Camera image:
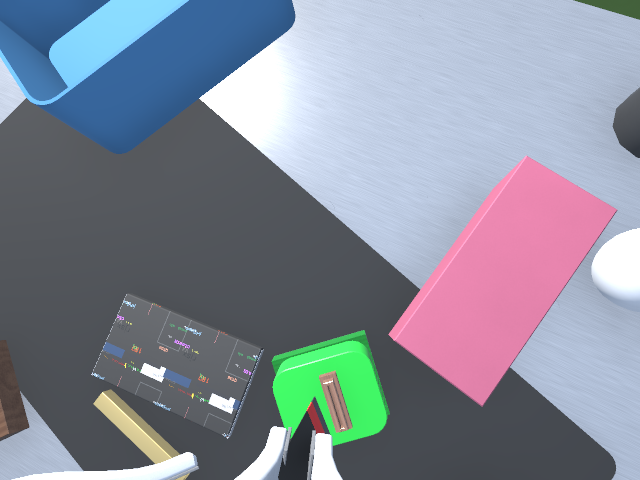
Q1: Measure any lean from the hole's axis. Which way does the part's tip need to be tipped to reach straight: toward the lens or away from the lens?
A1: Away from the lens, by 16.3°.

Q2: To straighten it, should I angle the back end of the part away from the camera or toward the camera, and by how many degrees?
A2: Toward the camera, 16.3 degrees

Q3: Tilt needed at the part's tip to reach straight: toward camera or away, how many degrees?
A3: Away, 16.3°

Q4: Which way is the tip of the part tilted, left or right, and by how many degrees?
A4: Right, 16.5 degrees

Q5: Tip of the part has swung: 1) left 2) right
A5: 2

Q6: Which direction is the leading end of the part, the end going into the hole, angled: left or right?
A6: right

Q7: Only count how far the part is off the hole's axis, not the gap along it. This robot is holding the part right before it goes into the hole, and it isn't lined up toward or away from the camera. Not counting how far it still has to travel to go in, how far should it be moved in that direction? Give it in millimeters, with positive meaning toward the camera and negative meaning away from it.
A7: -8 mm

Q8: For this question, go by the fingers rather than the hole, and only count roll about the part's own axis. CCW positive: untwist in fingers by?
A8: -28.7°

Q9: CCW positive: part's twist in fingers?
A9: +28.7°

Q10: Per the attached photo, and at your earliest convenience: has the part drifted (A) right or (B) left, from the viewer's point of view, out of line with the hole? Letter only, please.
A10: B
